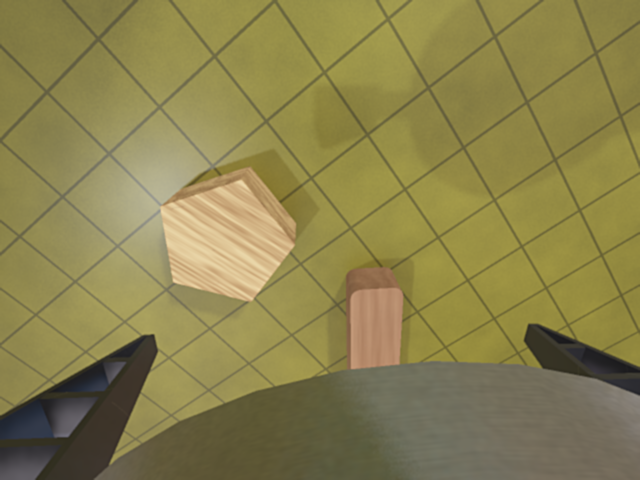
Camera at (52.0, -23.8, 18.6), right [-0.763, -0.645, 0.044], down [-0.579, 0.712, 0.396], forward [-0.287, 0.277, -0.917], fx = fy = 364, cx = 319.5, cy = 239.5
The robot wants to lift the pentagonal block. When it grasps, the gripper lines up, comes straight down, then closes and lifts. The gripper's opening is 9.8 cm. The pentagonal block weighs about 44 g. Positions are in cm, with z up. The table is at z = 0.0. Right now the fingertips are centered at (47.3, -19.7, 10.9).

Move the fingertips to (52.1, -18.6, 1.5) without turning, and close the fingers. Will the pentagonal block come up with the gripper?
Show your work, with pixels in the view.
Open fingertips: (126, 175) and (335, 173)
Their height above the table: 1.5 cm
Way in: clear.
The fingers overlap it by 1.4 cm from their tips.
They meet a corner or a slope.
That's too steep for friction to hold.
Answer: No

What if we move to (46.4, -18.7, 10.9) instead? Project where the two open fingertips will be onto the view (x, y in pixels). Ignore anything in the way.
(167, 382) and (517, 370)

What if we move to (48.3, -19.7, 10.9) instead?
(121, 323) and (503, 313)

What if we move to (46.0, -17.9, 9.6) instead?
(176, 372) and (483, 363)

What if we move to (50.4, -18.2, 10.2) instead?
(30, 305) and (400, 296)

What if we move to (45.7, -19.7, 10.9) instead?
(207, 371) and (558, 360)

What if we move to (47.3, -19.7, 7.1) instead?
(195, 272) and (467, 266)

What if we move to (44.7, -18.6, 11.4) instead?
(211, 428) and (560, 414)
